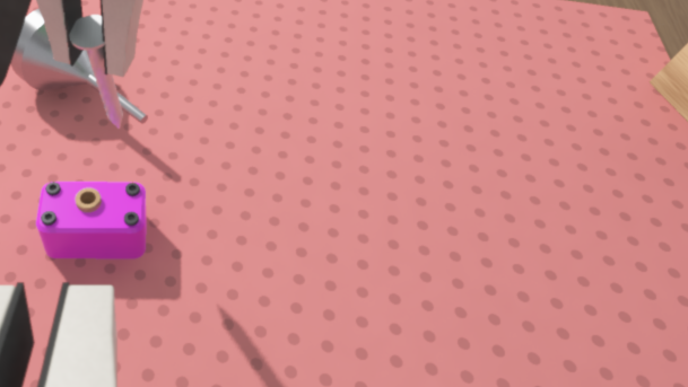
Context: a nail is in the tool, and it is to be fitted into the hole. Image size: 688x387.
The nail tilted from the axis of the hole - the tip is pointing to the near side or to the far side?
Far side
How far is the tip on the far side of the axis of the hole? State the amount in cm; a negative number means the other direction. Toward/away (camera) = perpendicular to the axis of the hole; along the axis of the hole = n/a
1.0
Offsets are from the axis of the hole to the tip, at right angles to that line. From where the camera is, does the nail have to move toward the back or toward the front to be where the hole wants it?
front
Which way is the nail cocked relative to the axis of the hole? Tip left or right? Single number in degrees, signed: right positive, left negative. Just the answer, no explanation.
7
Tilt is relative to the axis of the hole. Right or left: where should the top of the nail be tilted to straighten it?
right
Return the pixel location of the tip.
[119, 127]
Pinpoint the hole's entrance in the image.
[87, 197]
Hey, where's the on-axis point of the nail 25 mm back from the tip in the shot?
[107, 88]
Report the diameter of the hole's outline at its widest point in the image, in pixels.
16
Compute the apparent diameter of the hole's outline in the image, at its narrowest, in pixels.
13
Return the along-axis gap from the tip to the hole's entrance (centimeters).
3.0
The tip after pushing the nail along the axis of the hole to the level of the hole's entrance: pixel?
[122, 173]
